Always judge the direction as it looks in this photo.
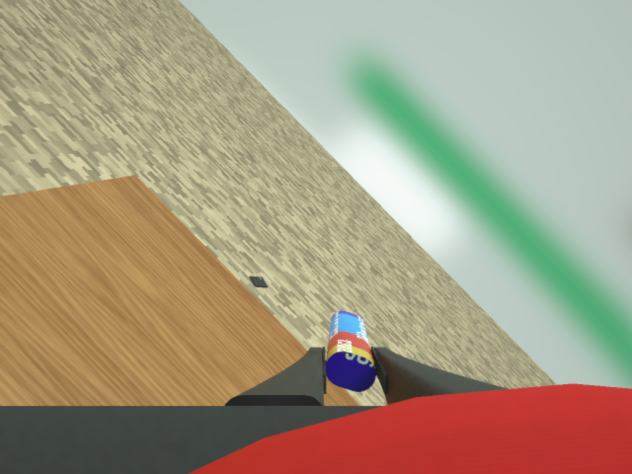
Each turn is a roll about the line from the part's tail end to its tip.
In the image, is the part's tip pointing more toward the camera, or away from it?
away
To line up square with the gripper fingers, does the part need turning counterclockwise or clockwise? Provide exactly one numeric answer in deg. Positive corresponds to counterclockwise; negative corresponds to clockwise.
+17
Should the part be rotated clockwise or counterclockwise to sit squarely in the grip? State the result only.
counterclockwise
